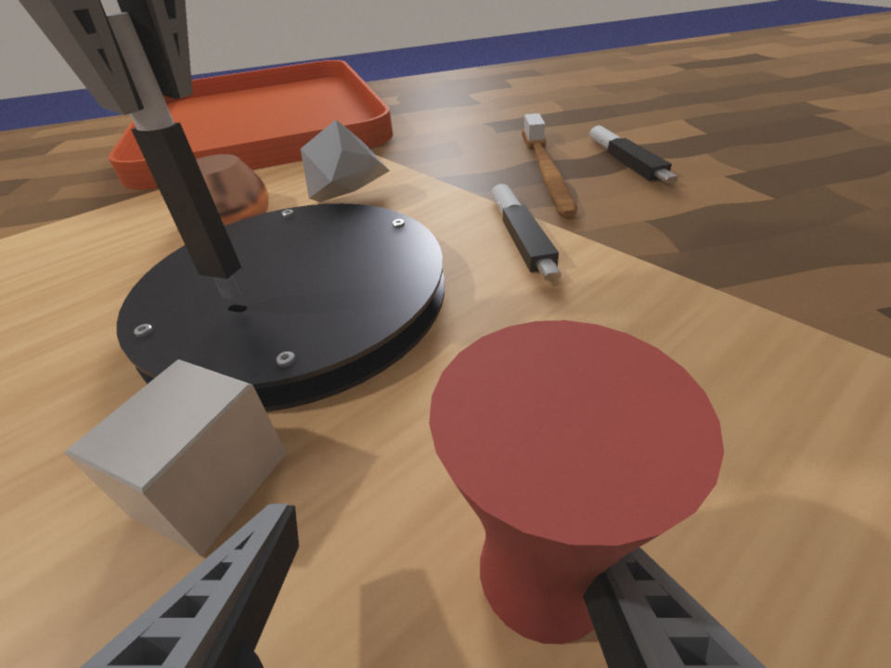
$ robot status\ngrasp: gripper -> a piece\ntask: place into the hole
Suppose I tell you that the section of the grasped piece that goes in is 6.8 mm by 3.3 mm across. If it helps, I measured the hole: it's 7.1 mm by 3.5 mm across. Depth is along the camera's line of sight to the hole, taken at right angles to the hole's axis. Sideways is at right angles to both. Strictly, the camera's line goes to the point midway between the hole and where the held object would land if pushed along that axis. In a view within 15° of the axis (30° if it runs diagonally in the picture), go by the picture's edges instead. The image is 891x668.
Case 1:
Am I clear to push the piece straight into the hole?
Yes. It's lined up and straight, so slide it straight in.
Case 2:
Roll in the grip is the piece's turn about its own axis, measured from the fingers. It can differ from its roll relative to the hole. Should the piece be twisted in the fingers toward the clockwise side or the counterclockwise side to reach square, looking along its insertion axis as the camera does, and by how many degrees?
the clockwise side, 13 degrees
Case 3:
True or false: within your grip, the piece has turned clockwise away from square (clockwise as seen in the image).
False
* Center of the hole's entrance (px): [237, 308]
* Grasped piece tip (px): [231, 296]
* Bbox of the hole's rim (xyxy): [227, 304, 247, 312]
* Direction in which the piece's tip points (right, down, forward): [0.07, 0.77, 0.64]
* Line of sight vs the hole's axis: 59°
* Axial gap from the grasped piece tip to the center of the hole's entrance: 5 mm
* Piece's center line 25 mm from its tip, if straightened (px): [200, 227]
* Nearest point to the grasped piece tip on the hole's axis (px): [231, 296]
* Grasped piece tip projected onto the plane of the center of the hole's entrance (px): [237, 308]
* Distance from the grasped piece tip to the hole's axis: 0 mm
